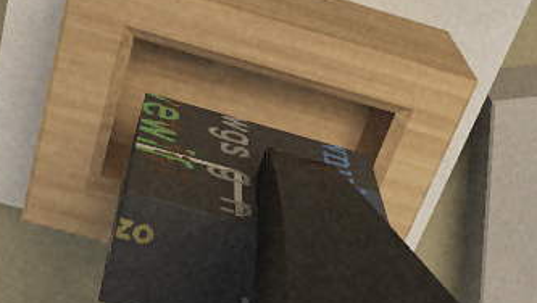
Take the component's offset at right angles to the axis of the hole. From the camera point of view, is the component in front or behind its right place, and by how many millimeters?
Behind, 1 mm
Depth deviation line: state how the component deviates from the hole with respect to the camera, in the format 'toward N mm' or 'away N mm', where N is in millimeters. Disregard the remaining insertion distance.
away 1 mm
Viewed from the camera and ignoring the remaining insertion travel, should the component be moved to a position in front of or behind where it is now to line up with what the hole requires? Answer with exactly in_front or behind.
in_front
